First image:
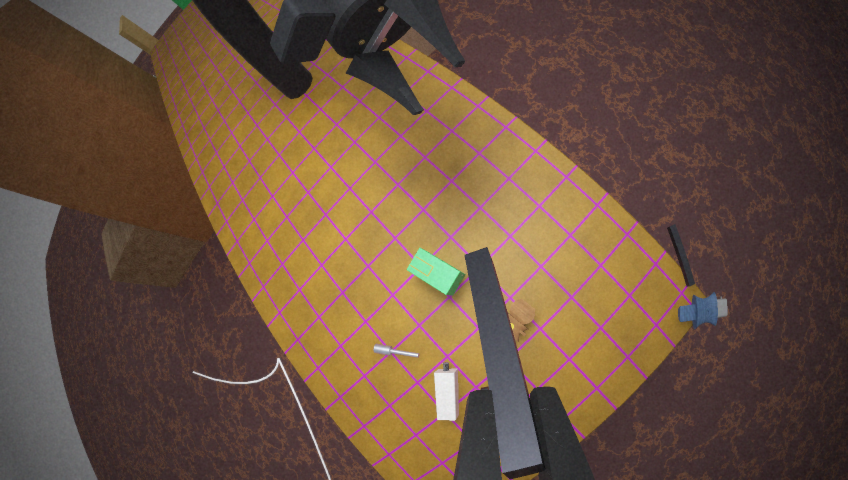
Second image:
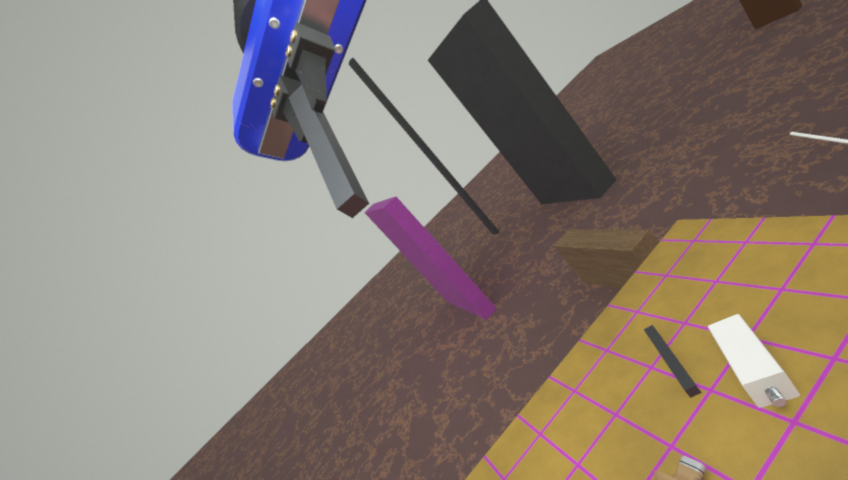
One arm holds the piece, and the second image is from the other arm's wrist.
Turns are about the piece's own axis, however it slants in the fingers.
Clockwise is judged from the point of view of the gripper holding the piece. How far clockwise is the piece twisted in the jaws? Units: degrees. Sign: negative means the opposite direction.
-26

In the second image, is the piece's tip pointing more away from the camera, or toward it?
toward
